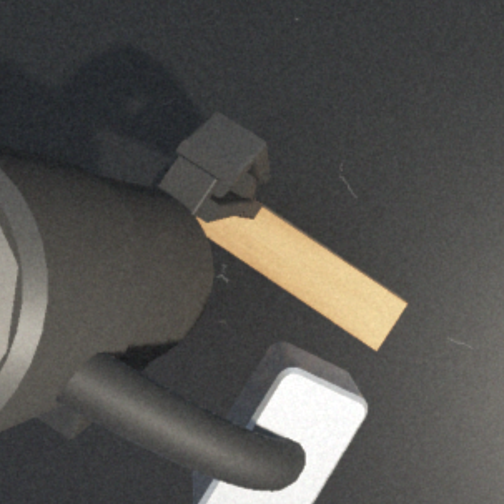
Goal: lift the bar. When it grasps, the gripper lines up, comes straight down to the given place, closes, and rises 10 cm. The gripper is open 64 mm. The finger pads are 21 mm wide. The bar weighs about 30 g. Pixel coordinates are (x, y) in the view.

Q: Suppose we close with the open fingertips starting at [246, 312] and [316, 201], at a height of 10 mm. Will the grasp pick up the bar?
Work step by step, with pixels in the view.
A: Way in: clear.
The fingers overlap it by 4 mm from their tips.
Width at the pads: 26 mm
Once gripped, the pads press on it head-on.
Weight: about 30 g
Center of mass: [284, 252], 1 mm horizontally from the middle of where it's gripped
The pads can hold that.
Answer: Yes.
